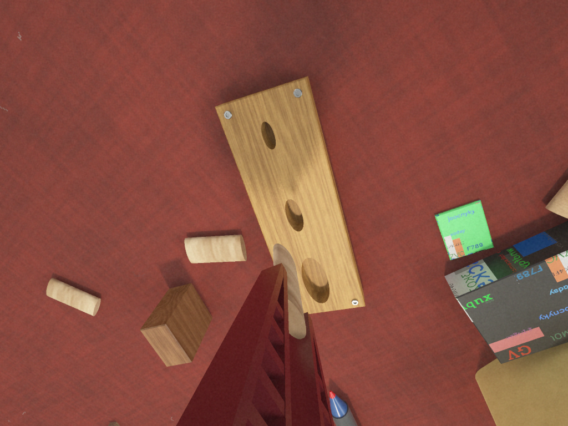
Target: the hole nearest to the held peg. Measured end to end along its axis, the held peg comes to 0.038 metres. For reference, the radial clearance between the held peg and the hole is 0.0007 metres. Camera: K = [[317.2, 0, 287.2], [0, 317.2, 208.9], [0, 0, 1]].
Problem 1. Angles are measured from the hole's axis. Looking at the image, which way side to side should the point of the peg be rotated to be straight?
Right

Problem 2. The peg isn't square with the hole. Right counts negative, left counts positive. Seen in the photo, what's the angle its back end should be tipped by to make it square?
10°

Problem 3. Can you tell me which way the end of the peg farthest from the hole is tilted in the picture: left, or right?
Right

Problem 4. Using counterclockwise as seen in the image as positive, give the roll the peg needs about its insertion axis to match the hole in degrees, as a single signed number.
-7

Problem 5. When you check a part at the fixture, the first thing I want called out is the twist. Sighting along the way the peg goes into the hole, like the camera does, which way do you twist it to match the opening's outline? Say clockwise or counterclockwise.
clockwise

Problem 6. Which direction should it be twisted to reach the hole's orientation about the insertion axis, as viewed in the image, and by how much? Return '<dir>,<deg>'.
clockwise,7

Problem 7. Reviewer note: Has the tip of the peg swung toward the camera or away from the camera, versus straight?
The tip has swung 7° away from the camera.

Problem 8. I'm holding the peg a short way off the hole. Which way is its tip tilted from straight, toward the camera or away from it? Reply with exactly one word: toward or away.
away

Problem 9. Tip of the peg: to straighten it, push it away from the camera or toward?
Toward

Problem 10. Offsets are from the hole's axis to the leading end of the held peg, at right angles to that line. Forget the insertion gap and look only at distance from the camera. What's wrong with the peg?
Too far from the camera.

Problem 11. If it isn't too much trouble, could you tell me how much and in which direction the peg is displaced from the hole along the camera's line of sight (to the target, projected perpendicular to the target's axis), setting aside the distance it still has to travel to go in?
1.4 mm away from the camera
